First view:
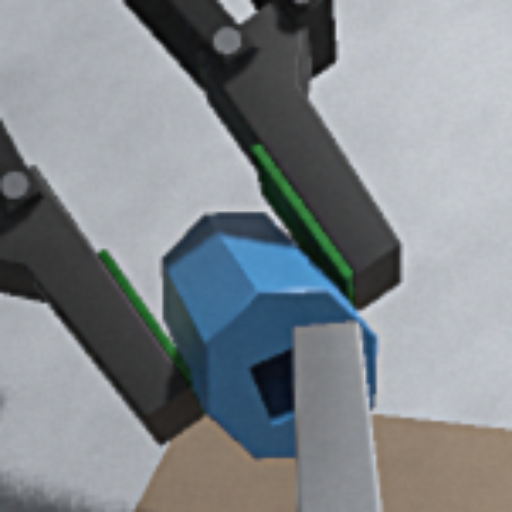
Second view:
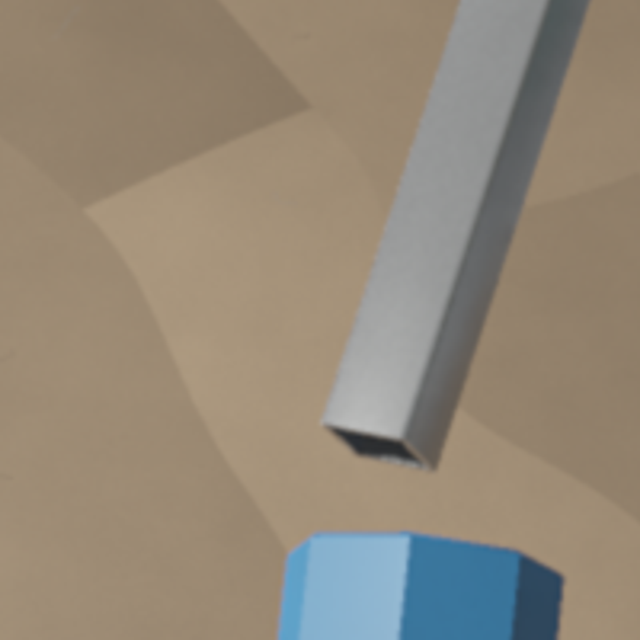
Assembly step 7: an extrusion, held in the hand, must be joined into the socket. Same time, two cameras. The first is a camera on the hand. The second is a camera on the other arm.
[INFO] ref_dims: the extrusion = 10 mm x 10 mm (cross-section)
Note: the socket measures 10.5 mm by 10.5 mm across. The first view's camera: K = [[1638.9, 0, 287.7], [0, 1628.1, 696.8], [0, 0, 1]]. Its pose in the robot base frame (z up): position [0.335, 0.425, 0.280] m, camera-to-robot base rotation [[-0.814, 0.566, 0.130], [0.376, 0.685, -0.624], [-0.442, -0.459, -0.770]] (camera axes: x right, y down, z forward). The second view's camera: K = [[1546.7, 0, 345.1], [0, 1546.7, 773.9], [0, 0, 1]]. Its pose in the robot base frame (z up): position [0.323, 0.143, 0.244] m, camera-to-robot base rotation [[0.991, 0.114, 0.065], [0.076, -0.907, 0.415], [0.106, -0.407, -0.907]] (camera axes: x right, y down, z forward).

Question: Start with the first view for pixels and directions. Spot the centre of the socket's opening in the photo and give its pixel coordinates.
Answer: [291, 383]
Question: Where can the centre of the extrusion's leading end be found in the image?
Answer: [328, 356]
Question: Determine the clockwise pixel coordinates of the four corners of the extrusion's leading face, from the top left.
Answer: [292, 327], [359, 321], [364, 384], [298, 390]
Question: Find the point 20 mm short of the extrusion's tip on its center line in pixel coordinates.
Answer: [332, 411]
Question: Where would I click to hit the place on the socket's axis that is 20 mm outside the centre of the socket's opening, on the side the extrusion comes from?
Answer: [317, 424]
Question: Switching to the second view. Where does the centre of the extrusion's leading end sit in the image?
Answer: [379, 448]
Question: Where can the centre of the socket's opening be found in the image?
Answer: [430, 563]
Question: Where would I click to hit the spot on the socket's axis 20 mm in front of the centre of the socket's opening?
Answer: [450, 379]
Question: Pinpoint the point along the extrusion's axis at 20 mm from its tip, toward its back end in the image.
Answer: [438, 267]
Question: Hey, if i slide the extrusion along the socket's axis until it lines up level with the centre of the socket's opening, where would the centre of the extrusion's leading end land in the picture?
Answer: [367, 548]
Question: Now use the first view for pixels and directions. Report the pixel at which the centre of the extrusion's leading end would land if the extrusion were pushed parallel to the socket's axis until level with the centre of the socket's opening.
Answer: [314, 336]
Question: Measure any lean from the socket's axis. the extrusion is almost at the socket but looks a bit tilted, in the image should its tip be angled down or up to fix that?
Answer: its tip should be angled down.
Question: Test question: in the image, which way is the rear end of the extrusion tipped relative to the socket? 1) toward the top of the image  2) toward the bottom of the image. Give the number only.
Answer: 2
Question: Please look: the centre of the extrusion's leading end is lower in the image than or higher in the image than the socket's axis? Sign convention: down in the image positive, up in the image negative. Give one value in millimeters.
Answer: -7.2
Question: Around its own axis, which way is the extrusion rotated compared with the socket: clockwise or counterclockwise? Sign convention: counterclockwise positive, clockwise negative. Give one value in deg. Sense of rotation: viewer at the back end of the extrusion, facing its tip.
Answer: -15
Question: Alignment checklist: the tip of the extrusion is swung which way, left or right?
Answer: right
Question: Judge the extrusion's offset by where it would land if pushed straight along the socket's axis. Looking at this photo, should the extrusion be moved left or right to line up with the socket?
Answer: It should be moved left.
